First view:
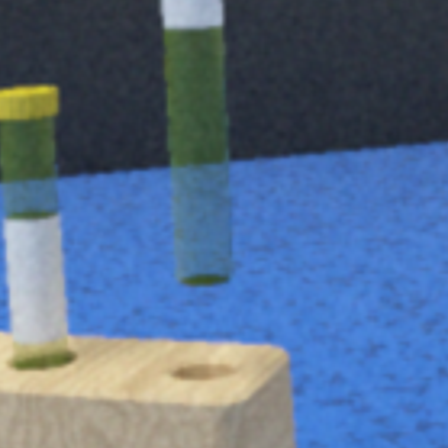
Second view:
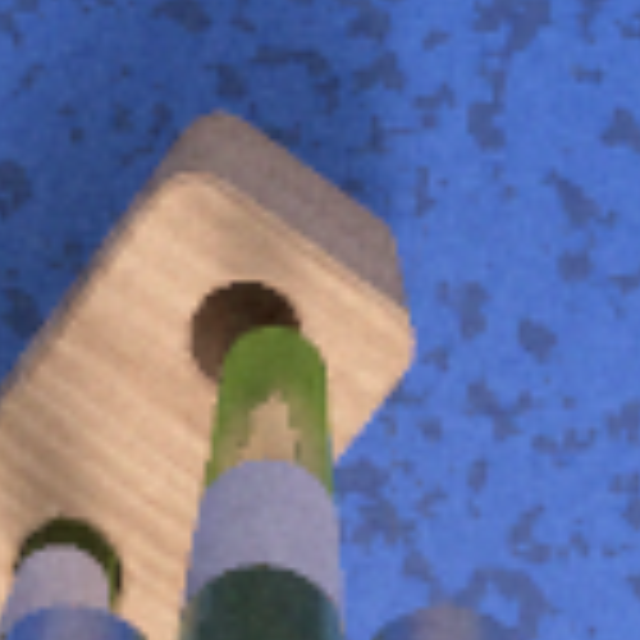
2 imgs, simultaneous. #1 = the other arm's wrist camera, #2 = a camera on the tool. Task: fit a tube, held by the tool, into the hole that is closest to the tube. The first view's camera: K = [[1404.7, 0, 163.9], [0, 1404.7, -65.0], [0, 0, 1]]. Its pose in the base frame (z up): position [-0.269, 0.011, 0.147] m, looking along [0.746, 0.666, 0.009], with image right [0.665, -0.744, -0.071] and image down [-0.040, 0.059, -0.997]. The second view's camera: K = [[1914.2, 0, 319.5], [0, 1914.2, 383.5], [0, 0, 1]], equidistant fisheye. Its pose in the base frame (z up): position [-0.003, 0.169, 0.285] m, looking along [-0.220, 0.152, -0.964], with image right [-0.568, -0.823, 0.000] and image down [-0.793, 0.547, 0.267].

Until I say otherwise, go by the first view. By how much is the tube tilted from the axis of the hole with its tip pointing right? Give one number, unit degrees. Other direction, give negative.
-1.5
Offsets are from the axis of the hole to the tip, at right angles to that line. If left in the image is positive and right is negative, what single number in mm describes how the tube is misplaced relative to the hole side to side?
-1.4 mm
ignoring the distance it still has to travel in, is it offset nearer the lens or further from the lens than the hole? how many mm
nearer the lens, 3.8 mm
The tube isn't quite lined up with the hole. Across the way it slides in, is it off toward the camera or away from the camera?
toward
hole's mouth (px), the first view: (204, 368)
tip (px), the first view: (204, 280)
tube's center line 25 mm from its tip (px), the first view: (199, 161)
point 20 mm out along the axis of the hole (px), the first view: (197, 274)
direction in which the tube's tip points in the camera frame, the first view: [0.05, 1.00, 0.00]
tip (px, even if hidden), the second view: (274, 377)
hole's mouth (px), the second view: (245, 338)
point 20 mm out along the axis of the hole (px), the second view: (238, 382)
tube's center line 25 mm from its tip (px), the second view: (271, 437)
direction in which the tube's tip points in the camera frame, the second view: [-0.01, -0.24, 0.97]
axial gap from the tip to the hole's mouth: 19.5 mm
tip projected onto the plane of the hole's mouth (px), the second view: (278, 335)
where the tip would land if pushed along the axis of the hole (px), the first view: (211, 373)
